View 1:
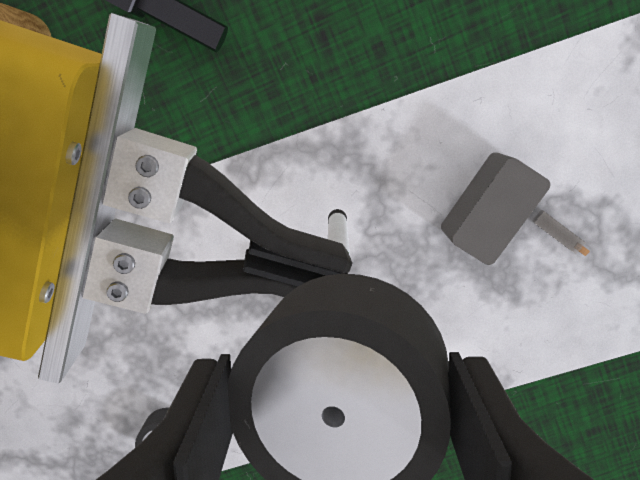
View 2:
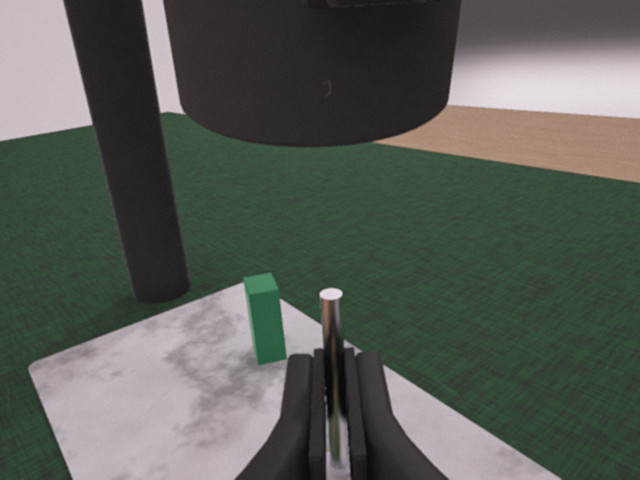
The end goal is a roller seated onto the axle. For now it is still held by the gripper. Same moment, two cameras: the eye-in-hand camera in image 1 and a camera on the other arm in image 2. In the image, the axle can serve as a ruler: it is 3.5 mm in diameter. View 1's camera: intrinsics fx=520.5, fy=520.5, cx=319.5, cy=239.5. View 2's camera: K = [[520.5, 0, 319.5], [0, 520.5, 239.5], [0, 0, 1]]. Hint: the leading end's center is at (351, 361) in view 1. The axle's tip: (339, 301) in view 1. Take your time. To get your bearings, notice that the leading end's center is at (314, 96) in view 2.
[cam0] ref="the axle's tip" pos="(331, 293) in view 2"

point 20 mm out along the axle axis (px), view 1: (340, 339)
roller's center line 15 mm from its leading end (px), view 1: (337, 405)
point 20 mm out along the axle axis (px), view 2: (325, 168)
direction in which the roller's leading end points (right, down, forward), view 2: [0.01, 0.83, 0.56]
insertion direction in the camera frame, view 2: [0.05, 0.92, 0.39]
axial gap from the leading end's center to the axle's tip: 29.7 mm
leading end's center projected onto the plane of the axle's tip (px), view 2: (324, 288)
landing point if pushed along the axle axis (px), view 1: (348, 300)

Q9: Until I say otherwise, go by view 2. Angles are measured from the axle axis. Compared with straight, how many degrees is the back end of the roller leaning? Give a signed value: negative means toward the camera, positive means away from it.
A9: -11°

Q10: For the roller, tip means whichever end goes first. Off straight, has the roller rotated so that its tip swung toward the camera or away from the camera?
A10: Away from the camera

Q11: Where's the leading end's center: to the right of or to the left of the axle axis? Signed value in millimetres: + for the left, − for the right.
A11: 1.0

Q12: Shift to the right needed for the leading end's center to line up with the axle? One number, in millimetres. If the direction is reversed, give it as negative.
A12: 1.0

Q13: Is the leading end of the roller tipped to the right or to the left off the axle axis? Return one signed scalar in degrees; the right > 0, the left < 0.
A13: -2

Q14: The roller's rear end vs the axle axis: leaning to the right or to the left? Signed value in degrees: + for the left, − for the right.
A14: -2

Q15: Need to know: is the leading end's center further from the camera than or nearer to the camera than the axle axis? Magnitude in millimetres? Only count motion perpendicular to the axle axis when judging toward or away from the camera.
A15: further, 2.0 mm

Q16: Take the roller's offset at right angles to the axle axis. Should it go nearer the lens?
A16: Yes

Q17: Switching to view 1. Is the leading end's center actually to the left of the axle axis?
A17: no
